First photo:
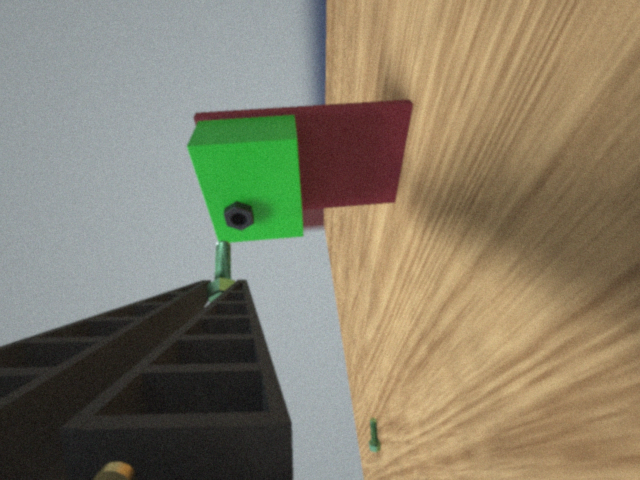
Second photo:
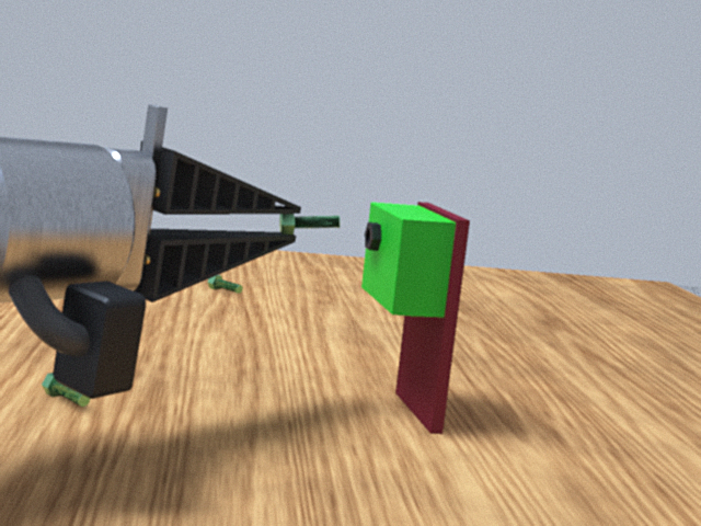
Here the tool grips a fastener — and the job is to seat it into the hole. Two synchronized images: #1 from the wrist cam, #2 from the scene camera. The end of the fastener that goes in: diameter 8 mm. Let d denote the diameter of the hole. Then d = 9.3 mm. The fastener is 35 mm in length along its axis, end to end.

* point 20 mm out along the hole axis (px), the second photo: [335, 234]
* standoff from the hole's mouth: 17.8 mm
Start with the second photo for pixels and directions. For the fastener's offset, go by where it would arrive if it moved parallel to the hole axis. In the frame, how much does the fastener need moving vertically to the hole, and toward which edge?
7.3 mm, toward the bottom edge
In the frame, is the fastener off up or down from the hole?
up
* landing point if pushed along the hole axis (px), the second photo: [368, 223]
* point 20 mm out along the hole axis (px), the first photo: [235, 243]
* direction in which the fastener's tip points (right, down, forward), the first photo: [-0.19, -0.71, 0.68]
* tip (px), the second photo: [339, 221]
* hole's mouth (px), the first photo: [238, 219]
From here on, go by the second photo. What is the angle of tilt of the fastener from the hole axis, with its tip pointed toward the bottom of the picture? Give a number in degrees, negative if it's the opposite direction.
-5
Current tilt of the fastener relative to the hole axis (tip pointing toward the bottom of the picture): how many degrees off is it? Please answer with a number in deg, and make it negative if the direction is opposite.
-5
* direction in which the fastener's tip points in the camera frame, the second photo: [0.98, -0.03, 0.18]
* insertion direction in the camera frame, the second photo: [0.96, 0.05, 0.26]
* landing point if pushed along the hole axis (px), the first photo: [227, 223]
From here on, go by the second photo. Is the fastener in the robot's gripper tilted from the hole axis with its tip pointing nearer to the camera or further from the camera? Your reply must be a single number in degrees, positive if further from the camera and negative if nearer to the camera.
-4
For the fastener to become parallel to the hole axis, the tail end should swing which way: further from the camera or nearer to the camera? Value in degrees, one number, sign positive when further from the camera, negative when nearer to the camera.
-4
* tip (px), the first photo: [223, 245]
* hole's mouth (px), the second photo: [368, 236]
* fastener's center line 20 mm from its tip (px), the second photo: [305, 222]
